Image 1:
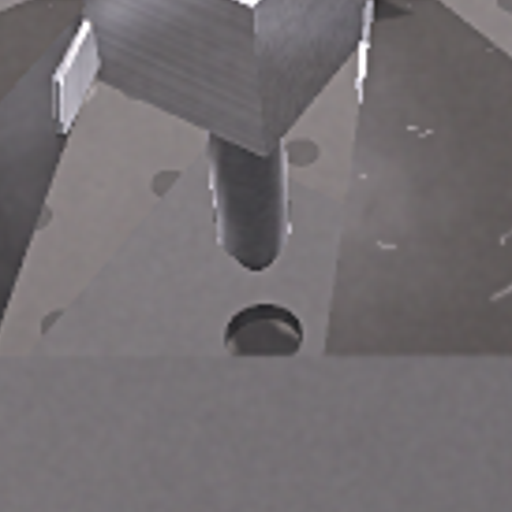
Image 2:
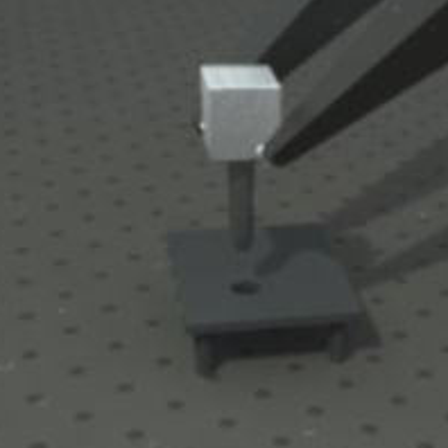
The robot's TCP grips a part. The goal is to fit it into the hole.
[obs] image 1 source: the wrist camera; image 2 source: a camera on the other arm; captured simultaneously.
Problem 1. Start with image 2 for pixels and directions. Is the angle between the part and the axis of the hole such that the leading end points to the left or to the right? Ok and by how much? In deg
0°
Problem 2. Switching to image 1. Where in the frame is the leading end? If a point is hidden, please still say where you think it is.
(256, 257)
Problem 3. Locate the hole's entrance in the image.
(263, 335)
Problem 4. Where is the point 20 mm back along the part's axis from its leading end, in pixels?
(243, 125)
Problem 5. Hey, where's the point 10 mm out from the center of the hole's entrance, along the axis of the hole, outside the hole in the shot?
(257, 277)
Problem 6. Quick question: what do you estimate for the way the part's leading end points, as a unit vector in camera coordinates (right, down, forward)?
[0.00, 0.68, 0.74]
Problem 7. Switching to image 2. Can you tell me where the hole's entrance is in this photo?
(245, 287)
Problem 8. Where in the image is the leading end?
(242, 249)
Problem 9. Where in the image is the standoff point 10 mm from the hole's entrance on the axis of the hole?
(245, 255)
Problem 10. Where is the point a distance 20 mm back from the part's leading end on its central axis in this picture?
(241, 181)
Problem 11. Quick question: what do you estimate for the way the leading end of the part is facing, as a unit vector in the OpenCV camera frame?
[-0.08, 0.88, 0.47]
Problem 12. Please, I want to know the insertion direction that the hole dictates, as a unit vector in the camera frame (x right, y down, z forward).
[-0.08, 0.88, 0.47]
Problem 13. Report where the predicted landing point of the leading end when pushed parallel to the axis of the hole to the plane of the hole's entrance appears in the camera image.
(243, 288)
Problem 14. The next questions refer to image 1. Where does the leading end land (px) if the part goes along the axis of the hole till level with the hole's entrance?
(263, 329)
